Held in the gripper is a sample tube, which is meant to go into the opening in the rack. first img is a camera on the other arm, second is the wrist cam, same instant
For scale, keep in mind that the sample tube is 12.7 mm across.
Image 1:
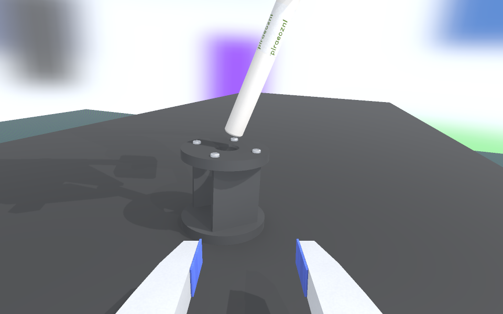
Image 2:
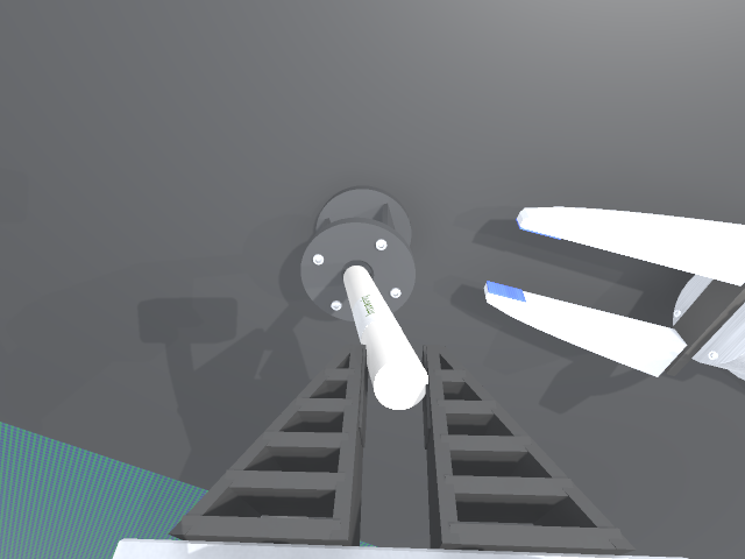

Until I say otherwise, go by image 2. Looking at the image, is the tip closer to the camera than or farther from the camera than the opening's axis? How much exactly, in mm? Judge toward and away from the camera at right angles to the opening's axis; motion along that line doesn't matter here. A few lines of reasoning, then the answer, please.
Image 2: tip at (356, 277), opening at (357, 274)
Image 1: tip at (233, 132), opening at (226, 147)
Let g be the gap along the axis, d the offset away from image 2's camera, and s the offset to the right in image 2
s ≈ -0.5 mm
In image 2 it looks 1.7 mm out along the axis: 0.51 g + 0.86 d = 1.7
In image 1 it looks 9.8 mm out along the axis: 0.97 g - 0.01 d - 0.26 s = 9.8
Solving: g = 9.9 mm, d = -3.9 mm
=> Closer, 3.9 mm
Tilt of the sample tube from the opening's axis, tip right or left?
Left
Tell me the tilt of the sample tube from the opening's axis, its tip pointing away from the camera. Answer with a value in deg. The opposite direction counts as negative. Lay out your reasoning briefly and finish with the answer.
Tip at (356, 277)
50 mm back along its center line: (368, 307)
If it were straight, that would be at (346, 344)
The difference has a component of 34.3 px closer to the camera
At about 2.11 px/mm, that's 34.3 / 2.11 = 16.3 mm
Its tail end leans asin(16.3 / 50) = 19° that way, so its tip points farther from the camera
=> 19
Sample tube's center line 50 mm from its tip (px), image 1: (263, 60)
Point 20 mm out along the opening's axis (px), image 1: (227, 118)
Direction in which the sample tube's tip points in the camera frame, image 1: [-0.38, 0.86, 0.35]
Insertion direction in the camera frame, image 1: [-0.05, 0.96, 0.28]
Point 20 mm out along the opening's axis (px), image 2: (354, 295)
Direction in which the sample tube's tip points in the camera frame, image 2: [-0.13, -0.23, 0.97]
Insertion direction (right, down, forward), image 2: [0.04, -0.51, 0.86]
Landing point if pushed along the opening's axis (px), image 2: (357, 267)
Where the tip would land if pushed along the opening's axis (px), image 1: (232, 147)
